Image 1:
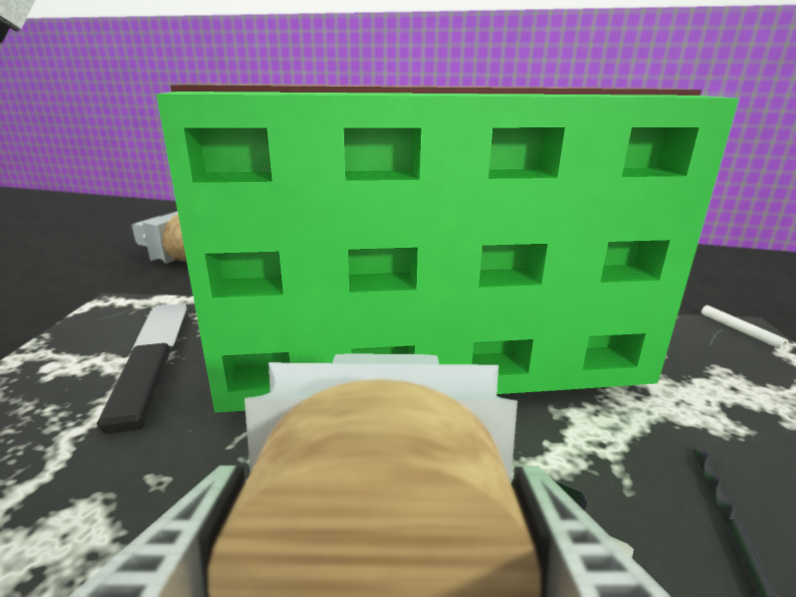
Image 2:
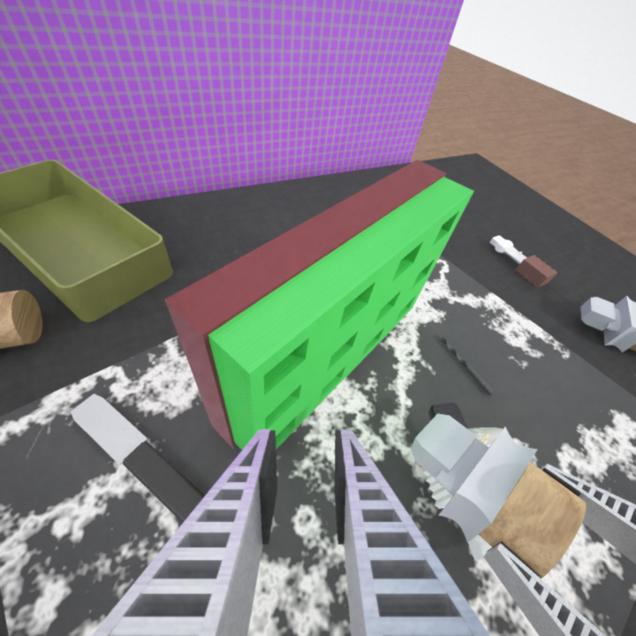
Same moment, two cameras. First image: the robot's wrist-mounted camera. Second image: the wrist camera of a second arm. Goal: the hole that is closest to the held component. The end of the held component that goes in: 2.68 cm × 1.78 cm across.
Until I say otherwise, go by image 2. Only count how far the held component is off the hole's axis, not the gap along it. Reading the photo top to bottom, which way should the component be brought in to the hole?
Toward the top
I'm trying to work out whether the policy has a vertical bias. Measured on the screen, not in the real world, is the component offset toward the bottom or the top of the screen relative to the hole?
Bottom
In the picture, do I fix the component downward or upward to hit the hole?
Fix it upward in the picture.
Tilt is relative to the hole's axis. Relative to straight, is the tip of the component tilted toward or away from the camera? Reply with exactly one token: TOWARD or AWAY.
AWAY
